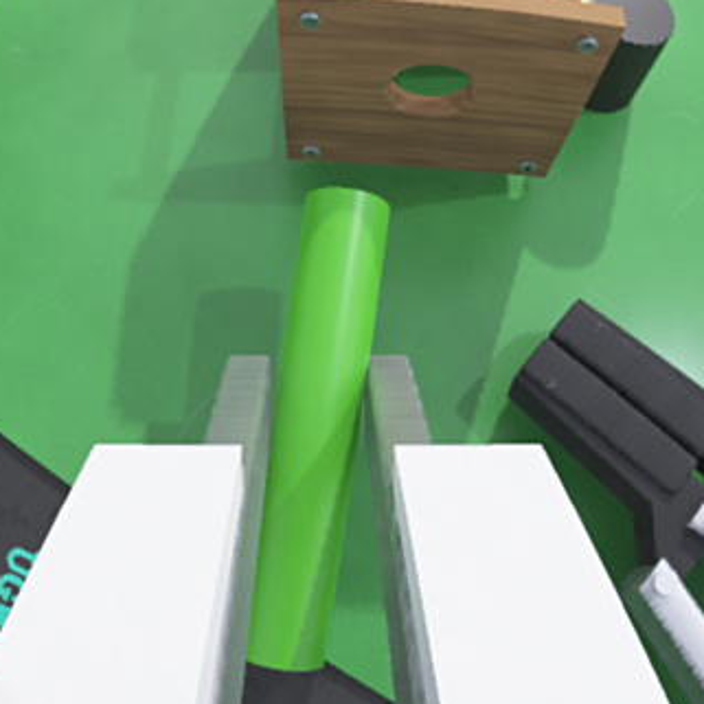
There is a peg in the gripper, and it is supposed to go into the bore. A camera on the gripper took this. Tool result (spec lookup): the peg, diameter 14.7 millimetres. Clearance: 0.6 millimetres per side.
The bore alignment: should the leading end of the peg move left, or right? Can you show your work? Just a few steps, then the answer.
Tip at (348, 203), bore at (431, 92)
Gap along the axis ≈ 24.9 mm
Pushed straight in, it lands at (353, 87)
Its miss has a component of 78.9 px left
Scale that way ≈ 5.31 px/mm
Offset = 78.9 / 5.31 = 14.9 mm
So: Right

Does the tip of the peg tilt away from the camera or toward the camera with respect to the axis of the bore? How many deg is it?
Toward, 7 degrees

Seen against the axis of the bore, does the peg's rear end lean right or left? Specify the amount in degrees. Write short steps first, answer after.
Tip at (348, 203)
50 mm back along its center line: (305, 489)
If it were straight, that would be at (334, 491)
The difference has a component of 31.8 px left
At about 6.15 px/mm, that's 31.8 / 6.15 = 5.2 mm
Its rear end leans asin(5.2 / 50) = 6° that way, so its tip points right
So: Left, 6 degrees
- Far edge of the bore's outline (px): (429, 114)
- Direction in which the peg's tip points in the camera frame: [0.15, -0.98, 0.10]
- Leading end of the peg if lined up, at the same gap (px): (432, 208)
